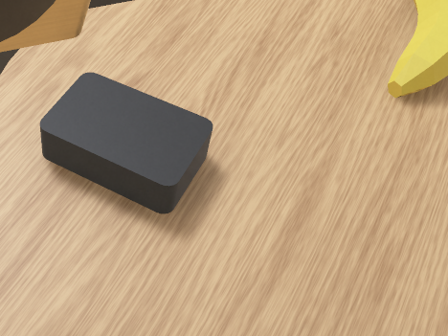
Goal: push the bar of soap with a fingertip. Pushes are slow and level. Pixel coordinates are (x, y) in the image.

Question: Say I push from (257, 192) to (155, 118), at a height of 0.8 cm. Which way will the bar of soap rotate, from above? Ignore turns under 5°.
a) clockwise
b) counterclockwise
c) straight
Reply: b
